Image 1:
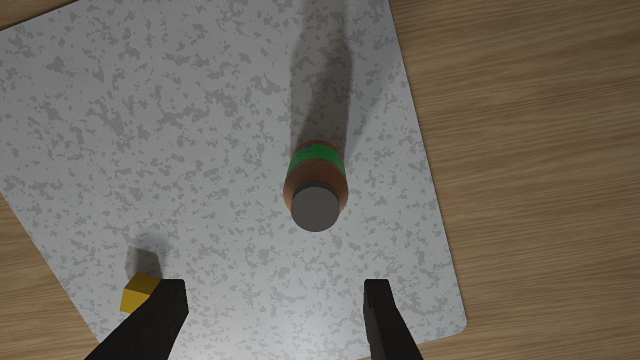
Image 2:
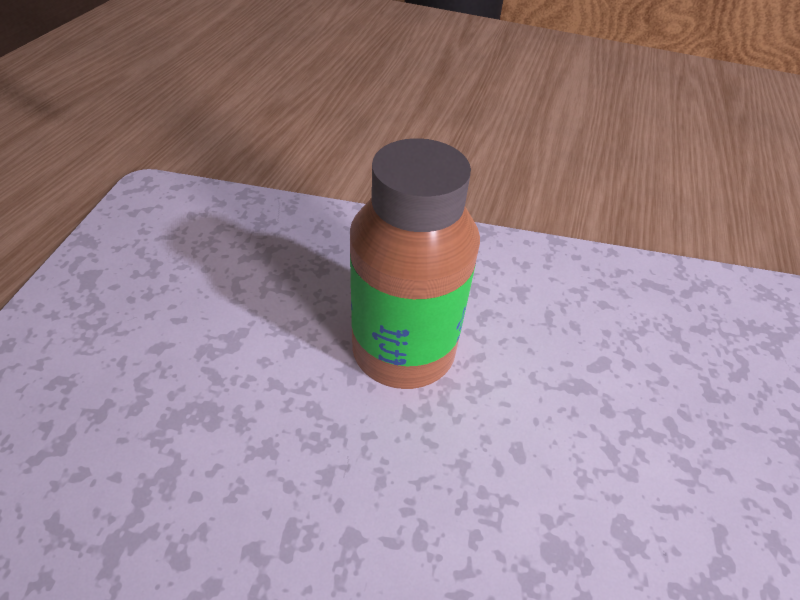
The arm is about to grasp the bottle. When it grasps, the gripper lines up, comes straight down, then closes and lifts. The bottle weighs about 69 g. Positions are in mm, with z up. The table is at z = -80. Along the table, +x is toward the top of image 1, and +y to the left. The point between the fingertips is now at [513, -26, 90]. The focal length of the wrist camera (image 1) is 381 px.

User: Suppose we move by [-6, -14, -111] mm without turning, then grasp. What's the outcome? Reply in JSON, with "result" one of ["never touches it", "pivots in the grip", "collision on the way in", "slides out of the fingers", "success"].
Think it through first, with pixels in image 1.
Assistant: Open fingertips: [269, 194] and [367, 194]
Their height above the table: 59 mm
Way in: clear.
The fingers overlap it by 26 mm from their tips.
Width at the pads: 40 mm
Once gripped, the pads press on it about 30° from head-on.
Weight: about 69 g
Center of mass: [316, 181], 1 mm horizontally from the middle of where it's gripped
The pads can hold that.
Answer: {"result": "success"}

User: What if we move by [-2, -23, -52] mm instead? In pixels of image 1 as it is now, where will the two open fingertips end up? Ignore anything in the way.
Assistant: [270, 233] and [398, 233]

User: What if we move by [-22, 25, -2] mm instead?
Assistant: [129, 341] and [293, 341]

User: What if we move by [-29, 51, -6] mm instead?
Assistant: [70, 348] and [228, 349]

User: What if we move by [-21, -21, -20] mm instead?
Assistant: [258, 309] and [406, 309]
